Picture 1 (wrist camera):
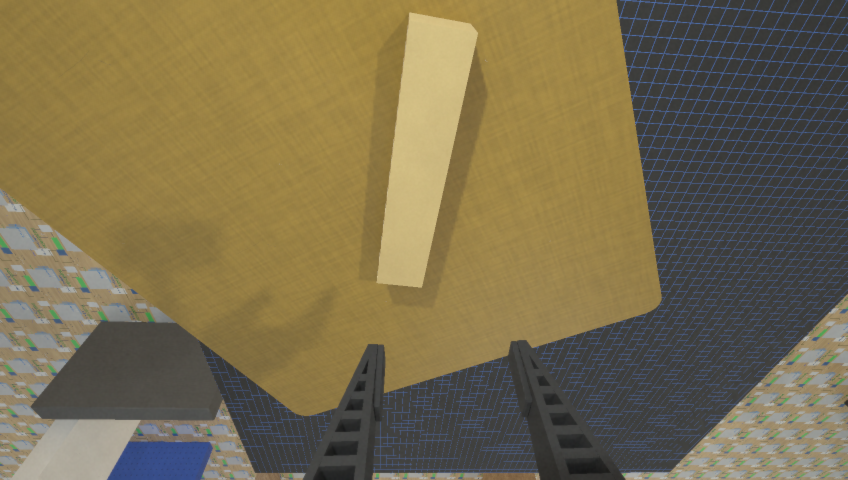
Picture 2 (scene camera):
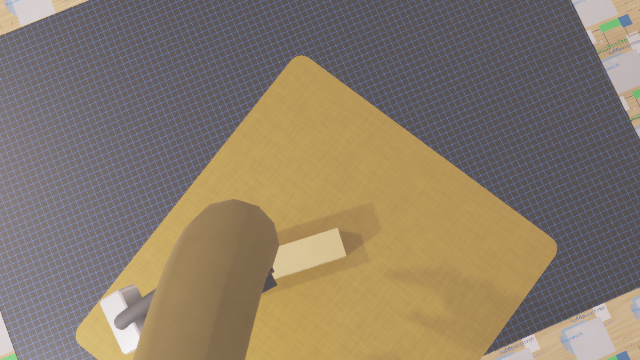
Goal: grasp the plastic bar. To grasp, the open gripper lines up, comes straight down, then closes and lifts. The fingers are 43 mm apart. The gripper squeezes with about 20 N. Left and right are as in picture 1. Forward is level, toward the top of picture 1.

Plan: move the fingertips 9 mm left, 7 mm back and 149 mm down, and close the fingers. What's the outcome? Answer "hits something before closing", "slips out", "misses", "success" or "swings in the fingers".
success

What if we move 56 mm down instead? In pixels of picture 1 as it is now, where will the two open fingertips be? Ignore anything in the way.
(391, 251) and (484, 249)

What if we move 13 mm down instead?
(386, 322) and (501, 319)

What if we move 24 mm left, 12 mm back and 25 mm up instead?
(306, 445) and (444, 441)

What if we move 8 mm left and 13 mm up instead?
(356, 386) and (491, 383)

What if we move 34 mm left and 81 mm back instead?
(322, 462) and (414, 460)

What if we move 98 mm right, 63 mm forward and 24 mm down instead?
(700, 147) and (839, 145)

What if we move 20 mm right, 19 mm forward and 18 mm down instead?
(442, 275) and (562, 272)

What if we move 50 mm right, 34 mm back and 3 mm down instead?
(514, 396) and (618, 393)
